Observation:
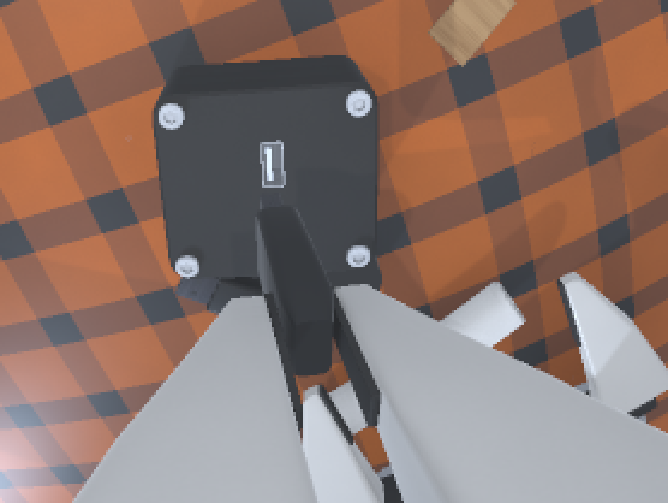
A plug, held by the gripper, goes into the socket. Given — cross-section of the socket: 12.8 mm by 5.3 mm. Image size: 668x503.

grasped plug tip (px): [269, 217]
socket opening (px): [272, 165]
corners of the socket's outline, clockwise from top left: [261, 143], [281, 142], [283, 185], [264, 187]
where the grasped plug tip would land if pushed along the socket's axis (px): [267, 163]

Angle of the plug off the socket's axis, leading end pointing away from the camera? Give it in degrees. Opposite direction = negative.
4

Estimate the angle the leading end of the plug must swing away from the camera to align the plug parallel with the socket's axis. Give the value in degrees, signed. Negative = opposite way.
-4

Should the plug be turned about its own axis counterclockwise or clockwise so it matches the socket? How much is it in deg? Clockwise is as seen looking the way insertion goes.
counterclockwise, 1 deg

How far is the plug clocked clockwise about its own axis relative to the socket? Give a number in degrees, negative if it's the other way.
1

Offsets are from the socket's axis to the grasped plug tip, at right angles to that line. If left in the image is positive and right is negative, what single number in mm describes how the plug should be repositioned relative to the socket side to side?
-1.4 mm

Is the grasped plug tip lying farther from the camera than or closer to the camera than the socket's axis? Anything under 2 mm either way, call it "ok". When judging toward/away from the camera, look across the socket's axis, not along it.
ok

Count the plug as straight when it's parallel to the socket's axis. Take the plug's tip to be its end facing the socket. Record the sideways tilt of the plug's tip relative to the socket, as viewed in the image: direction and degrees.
Left, 7°

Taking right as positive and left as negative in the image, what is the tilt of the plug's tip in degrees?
-7°
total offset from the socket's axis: 1.5 mm
